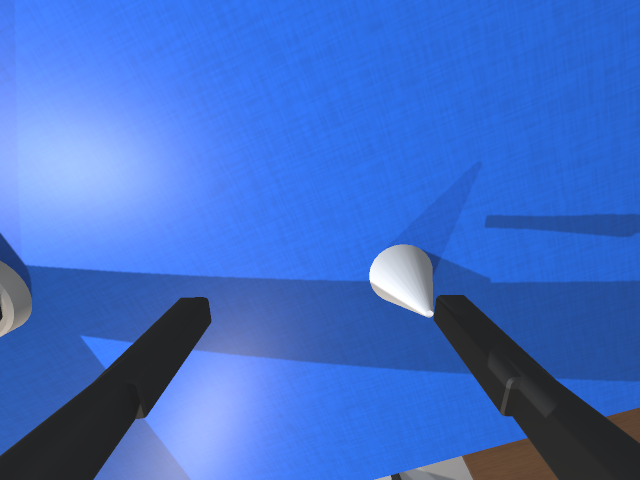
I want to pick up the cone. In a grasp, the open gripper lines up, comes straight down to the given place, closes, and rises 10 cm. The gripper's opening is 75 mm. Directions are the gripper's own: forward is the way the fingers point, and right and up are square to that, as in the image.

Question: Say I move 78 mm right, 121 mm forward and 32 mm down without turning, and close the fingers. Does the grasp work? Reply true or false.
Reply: false

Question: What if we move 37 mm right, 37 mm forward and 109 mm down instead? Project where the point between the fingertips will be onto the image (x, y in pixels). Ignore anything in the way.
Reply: [386, 437]
